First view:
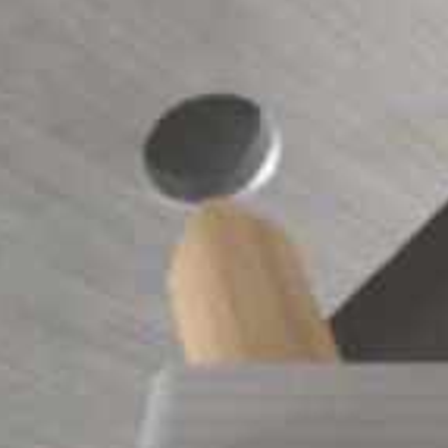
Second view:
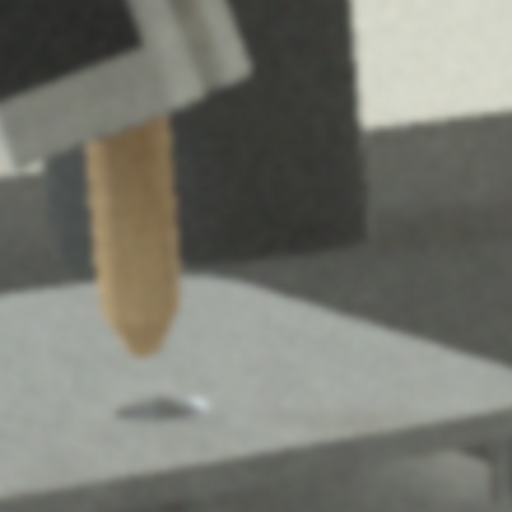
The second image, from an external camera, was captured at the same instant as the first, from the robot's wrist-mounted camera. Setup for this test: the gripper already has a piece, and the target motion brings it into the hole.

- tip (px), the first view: (214, 214)
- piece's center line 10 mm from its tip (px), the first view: (253, 328)
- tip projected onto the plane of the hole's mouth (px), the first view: (194, 162)
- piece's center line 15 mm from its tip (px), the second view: (133, 215)
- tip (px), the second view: (144, 352)
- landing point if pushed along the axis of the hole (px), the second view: (146, 409)
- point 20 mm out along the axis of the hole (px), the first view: (290, 351)
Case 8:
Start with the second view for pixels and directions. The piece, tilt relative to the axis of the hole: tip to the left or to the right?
right
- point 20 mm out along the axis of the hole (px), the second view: (151, 221)
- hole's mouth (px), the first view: (210, 153)
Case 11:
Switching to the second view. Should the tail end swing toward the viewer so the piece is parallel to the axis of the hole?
no
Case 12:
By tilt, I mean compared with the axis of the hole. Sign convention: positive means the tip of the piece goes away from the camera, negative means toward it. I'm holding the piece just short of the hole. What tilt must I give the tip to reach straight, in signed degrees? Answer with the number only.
-5.5
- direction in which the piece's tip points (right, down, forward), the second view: [0.06, 0.96, 0.27]
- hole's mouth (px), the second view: (159, 408)
